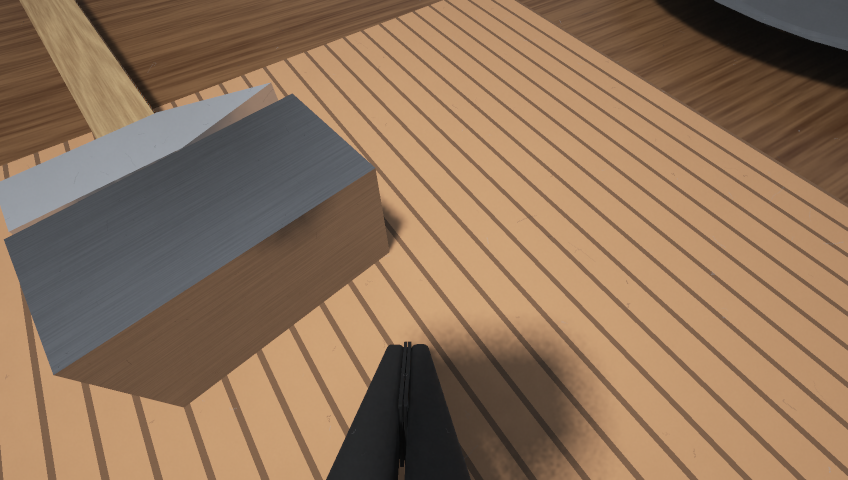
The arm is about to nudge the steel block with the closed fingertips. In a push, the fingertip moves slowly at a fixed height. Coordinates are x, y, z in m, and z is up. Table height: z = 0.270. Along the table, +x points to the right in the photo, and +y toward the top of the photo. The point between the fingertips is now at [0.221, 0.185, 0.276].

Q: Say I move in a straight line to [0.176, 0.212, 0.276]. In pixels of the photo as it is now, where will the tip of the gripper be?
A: [280, 285]

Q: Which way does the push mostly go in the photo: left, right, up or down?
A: left

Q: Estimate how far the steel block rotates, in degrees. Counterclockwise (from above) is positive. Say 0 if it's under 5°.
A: 0
